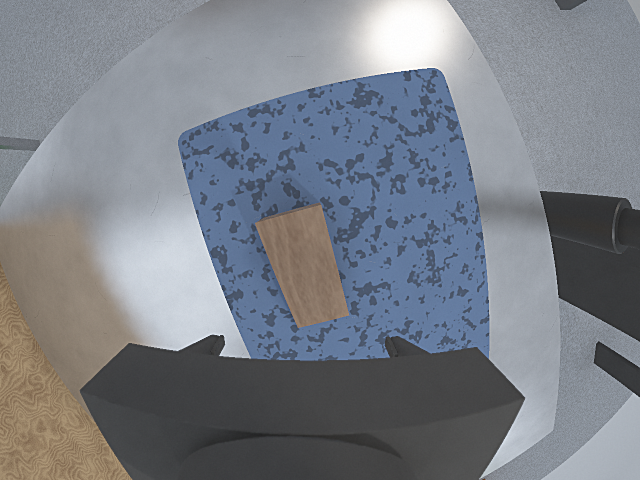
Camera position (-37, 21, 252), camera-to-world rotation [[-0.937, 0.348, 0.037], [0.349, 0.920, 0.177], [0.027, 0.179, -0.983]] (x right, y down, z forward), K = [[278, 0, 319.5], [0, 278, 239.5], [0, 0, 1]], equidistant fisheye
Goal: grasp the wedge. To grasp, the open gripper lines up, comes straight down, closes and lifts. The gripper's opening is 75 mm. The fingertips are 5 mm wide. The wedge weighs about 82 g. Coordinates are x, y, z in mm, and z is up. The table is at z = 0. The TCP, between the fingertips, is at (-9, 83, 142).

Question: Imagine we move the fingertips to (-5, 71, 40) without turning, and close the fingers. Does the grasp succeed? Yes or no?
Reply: No

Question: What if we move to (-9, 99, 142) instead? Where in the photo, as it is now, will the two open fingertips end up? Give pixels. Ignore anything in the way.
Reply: (240, 366) and (392, 365)

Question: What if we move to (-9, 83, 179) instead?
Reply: (197, 389) and (408, 392)

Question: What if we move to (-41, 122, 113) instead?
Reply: (315, 353) and (435, 346)

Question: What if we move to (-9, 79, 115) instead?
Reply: (234, 308) and (370, 310)
